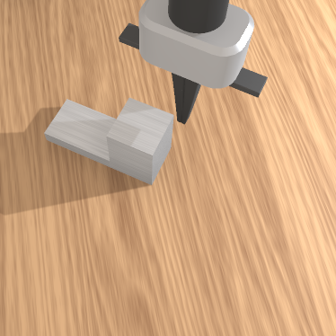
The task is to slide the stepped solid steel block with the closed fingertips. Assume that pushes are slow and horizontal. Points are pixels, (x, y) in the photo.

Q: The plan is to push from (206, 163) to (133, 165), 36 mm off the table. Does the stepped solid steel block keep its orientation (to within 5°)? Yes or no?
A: No
